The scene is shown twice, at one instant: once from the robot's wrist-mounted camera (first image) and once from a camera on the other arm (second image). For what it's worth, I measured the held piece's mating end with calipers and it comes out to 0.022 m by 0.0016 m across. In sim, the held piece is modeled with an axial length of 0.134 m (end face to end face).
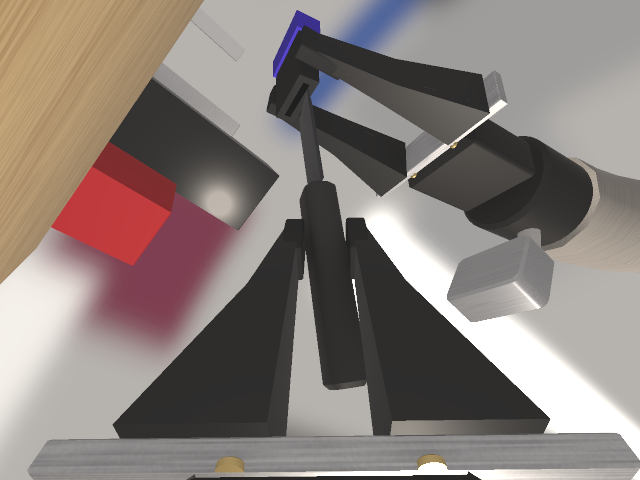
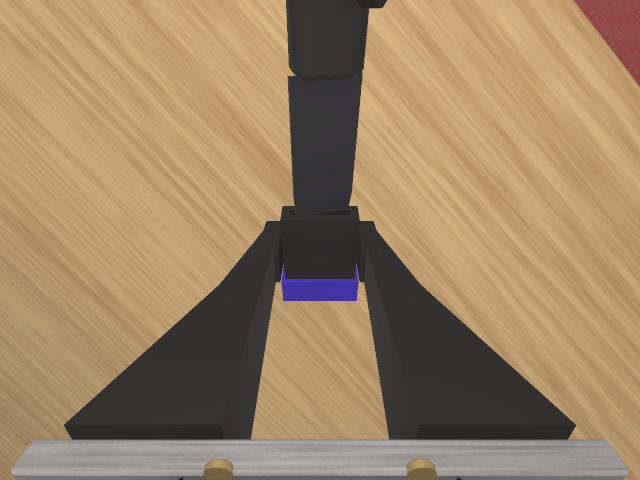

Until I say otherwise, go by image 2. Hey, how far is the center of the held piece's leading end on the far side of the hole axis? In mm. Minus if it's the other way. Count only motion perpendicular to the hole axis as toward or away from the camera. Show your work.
Image 2: tip at (322, 212), hole at (320, 212)
Image 1: tip at (303, 105), hole at (296, 100)
Let g be the gap along the axis, d the offset away from image 2's camera, and s the offset to the right in image 2
s ≈ 1.0 mm
In image 2 it looks 0.0 mm out along the axis: 0.84 g + 0.54 d = 0.0
In image 1 it looks 3.7 mm across the axis (right is positive): -0.9 d + 0.43 s = 3.7
Solving: g = 2.3 mm, d = -3.6 mm
So: -3.6

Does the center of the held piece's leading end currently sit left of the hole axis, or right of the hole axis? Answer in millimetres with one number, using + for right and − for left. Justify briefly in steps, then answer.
Tip at (322, 212), hole at (320, 212)
Gap along the axis ≈ 2.3 mm
Pushed straight in, it lands at (322, 217)
Its miss has a component of 2.5 px right
Scale that way ≈ 2.53 px/mm
Offset = 2.5 / 2.53 = 1.0 mm
So: 1.0

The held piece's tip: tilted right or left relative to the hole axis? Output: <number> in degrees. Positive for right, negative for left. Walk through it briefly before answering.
Tip at (322, 212)
50 mm back along its center line: (325, 75)
If it were straight, that would be at (323, 71)
The difference has a component of 2.4 px right
At about 3.41 px/mm, that's 2.4 / 3.41 = 0.7 mm
Its tail end leans asin(0.7 / 50) = 1° that way, so its tip points left
So: -1

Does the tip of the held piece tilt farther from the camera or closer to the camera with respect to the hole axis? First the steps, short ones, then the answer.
If it were straight, the held piece would be seen about 57° from end-on
It's seen about 52° from end-on
Its tail end leans 57 - 52 = 5° closer to the camera, so its tip points farther from the camera
So: Farther

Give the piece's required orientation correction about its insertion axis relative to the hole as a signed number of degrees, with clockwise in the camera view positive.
15°

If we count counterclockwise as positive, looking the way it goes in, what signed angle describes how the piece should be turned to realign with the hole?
-15°

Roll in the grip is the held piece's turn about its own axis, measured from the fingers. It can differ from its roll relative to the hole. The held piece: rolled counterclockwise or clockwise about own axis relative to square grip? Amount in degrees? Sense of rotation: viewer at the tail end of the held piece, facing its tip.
Clockwise, 15°

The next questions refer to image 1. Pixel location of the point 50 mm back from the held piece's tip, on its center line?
(316, 189)

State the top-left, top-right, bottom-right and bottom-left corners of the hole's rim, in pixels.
(303, 82), (309, 85), (290, 117), (284, 115)

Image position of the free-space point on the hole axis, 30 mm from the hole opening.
(297, 148)

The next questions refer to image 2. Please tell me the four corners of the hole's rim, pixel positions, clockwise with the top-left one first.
(290, 210), (349, 210), (350, 215), (289, 215)

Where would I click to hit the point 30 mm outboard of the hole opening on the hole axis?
(320, 139)

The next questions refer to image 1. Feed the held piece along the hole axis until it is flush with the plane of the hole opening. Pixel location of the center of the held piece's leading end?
(303, 101)

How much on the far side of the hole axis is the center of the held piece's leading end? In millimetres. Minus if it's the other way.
0.7
